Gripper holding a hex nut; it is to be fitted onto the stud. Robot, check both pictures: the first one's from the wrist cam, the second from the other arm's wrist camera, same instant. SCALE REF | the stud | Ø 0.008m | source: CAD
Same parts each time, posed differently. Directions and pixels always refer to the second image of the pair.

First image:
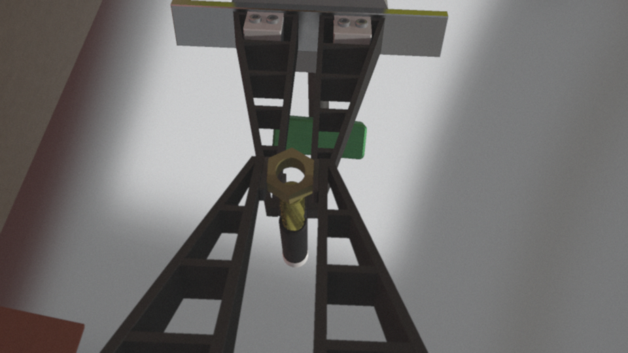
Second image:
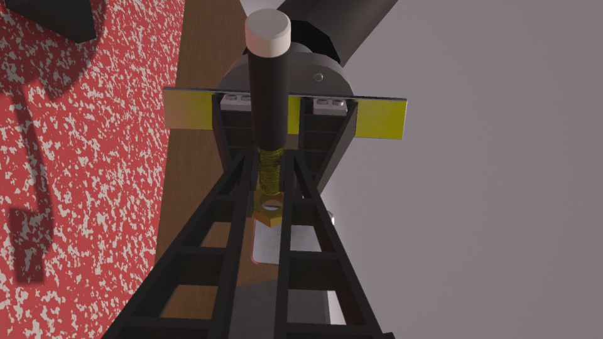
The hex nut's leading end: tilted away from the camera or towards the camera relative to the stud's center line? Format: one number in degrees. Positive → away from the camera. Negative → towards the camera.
0
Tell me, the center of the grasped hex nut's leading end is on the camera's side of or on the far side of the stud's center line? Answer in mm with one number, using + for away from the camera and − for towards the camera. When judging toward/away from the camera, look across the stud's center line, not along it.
0.0
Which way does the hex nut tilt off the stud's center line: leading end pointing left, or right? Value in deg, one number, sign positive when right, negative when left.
0

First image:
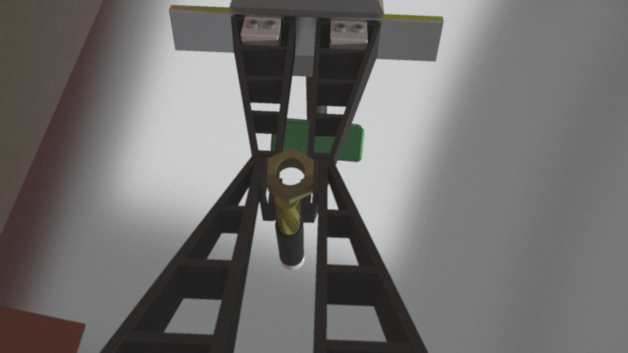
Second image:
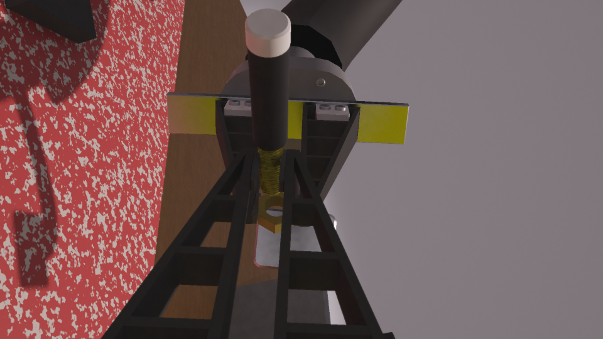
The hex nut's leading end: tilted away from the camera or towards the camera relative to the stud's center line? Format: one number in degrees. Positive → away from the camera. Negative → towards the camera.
0
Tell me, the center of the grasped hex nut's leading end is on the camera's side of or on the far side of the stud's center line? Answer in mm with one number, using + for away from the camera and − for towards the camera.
-0.5
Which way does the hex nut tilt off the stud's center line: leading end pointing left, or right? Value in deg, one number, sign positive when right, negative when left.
0
